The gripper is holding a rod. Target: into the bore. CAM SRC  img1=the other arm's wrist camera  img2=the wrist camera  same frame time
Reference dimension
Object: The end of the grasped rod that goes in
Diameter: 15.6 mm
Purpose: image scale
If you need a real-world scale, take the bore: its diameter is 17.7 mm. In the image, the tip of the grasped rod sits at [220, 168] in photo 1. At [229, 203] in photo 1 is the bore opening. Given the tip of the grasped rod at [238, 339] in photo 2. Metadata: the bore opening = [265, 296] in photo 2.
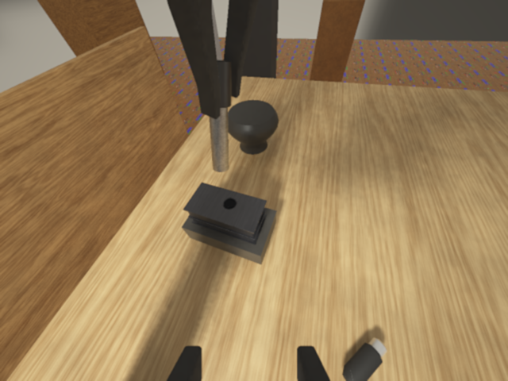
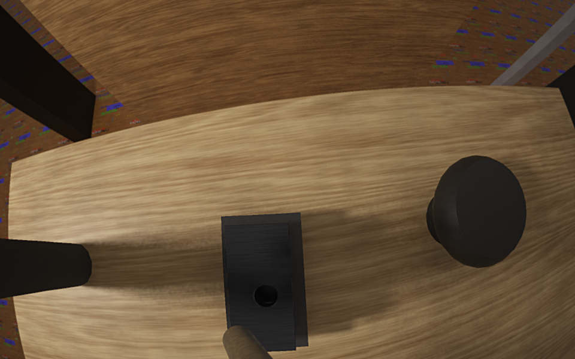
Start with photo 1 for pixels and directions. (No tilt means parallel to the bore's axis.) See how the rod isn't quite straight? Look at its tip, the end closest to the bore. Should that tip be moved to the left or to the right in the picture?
Right

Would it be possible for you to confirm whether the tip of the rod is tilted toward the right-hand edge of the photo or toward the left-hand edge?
It is tilted toward the left-hand edge.

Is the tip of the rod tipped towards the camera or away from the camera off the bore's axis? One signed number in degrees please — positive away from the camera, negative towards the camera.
-15

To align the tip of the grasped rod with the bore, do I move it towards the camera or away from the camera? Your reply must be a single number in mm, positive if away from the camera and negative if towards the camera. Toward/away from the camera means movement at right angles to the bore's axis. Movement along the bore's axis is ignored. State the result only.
12.1

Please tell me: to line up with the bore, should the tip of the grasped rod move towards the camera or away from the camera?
away

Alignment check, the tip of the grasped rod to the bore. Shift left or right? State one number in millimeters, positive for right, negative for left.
-1.5

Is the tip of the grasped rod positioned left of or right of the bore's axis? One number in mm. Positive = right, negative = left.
1.5

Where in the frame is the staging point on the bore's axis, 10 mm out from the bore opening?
[228, 199]

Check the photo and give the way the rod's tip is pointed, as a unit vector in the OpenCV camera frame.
[-0.06, 0.81, 0.58]

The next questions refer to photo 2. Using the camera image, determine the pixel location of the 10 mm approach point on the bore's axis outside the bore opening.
[264, 298]

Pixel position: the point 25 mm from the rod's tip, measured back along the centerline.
[248, 357]

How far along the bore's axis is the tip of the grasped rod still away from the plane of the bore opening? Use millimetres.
79.5 mm

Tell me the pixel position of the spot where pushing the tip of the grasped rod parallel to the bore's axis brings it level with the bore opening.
[255, 307]

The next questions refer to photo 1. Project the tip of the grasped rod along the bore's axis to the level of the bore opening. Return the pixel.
[232, 210]

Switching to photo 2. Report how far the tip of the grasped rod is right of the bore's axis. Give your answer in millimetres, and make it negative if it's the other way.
-8.0

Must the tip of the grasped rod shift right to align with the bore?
yes
